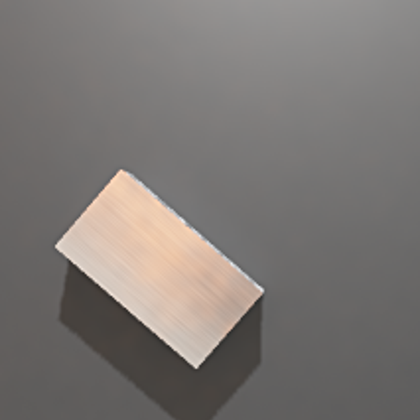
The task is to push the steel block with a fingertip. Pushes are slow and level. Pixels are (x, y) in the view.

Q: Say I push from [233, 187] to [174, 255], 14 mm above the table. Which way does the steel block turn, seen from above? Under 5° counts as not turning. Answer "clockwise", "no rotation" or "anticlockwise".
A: no rotation
